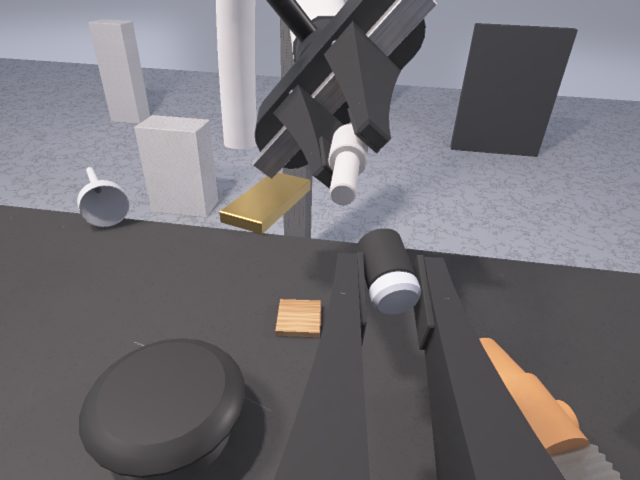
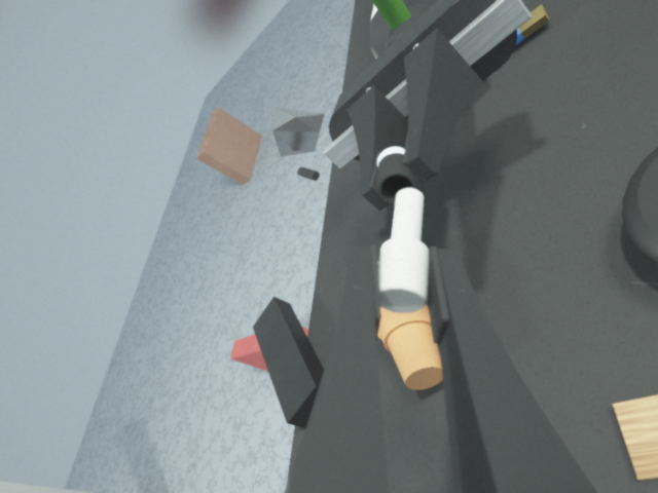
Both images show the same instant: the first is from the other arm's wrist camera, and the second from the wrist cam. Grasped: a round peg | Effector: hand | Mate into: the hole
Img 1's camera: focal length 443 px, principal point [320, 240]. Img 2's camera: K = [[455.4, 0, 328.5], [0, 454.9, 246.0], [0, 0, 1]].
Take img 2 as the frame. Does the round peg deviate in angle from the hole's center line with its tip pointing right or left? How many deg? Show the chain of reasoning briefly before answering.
Tip at [410, 196]
30 mm back along its center line: [403, 267]
If it were straight, that would be at [416, 249]
The difference has a component of 15.4 px left
At about 3.36 px/mm, that's 15.4 / 3.36 = 4.6 mm
Its tail end leans asin(4.6 / 30) = 9° that way, so its tip points right
Answer: right, 9°

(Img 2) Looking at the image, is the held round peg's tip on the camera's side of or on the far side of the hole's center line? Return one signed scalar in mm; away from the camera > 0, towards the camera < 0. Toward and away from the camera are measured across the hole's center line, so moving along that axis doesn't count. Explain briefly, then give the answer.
Img 2: tip at [410, 196], hole at [396, 189]
Img 1: tip at [342, 195], hole at [378, 243]
Let g be the gap along the axis, d the offset away from img 2's camera, and s the offset to the right in img 2
s ≈ 4.5 mm
In img 2 it looks 3.1 mm out along the axis: 0.5 g + 0.86 d - 0.02 s = 3.1
In img 1 it looks 20.2 mm out along the axis: 0.76 g - 0.62 d - 0.18 s = 20.2
Solving: g = 20.8 mm, d = -8.4 mm
Answer: -8.4

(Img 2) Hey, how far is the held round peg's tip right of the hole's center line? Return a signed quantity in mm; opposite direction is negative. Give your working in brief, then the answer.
Tip at [410, 196], hole at [396, 189]
Gap along the axis ≈ 20.8 mm
Pushed straight in, it lands at [406, 168]
Its miss has a component of 11.7 px right
Scale that way ≈ 2.6 px/mm
Offset = 11.7 / 2.6 = 4.5 mm
Answer: +4.5

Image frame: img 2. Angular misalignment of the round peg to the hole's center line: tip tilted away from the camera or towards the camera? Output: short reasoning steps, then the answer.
Tip at [410, 196]
30 mm back along its center line: [403, 267]
If it were straight, that would be at [416, 249]
The difference has a component of 19.6 px away from the camera
At about 2.57 px/mm, that's 19.6 / 2.57 = 7.6 mm
Its tail end leans asin(7.6 / 30) = 15° that way, so its tip points towards the camera
Answer: towards
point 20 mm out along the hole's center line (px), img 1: [365, 203]
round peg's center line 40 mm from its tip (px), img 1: [350, 142]
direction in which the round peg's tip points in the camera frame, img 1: [-0.12, 0.63, -0.76]
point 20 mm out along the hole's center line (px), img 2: [399, 217]
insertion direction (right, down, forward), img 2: [0.07, -0.60, 0.79]
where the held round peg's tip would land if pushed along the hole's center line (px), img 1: [354, 237]

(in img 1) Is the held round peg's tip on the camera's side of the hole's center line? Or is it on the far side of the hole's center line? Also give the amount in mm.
camera's side, 6.6 mm

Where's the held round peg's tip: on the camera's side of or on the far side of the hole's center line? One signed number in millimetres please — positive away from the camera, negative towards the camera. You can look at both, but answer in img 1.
-6.6
